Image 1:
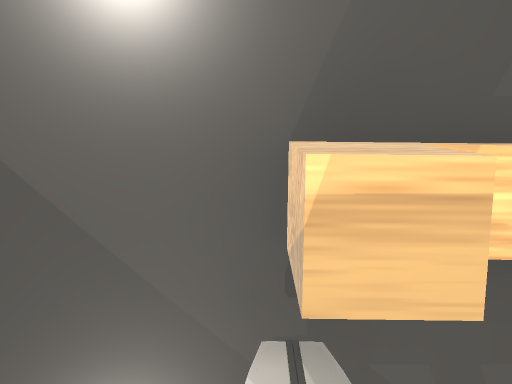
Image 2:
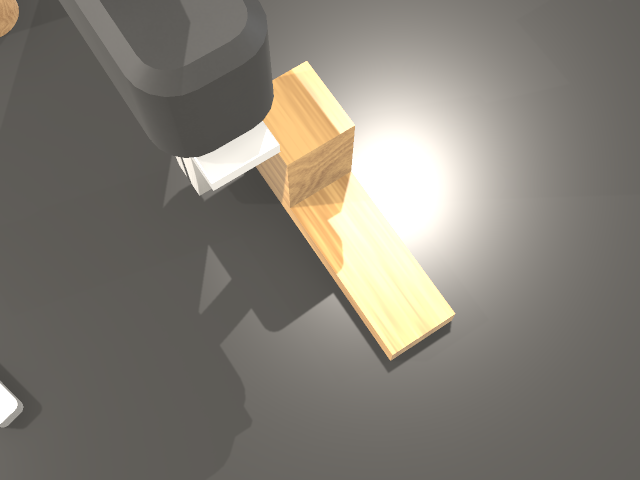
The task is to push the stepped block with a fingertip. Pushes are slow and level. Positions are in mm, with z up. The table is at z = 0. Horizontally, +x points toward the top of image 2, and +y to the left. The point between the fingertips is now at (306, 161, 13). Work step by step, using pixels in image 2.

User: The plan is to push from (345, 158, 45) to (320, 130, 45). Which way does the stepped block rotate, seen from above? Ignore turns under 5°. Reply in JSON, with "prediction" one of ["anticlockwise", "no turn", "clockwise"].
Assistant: Center of mass: (320, 180)
Path: (198, 65) to (260, 117)
Looking along the push, its line passes 4 mm right of the center of mass.
That leaves almost no lever to turn it.
Answer: {"prediction": "no turn"}
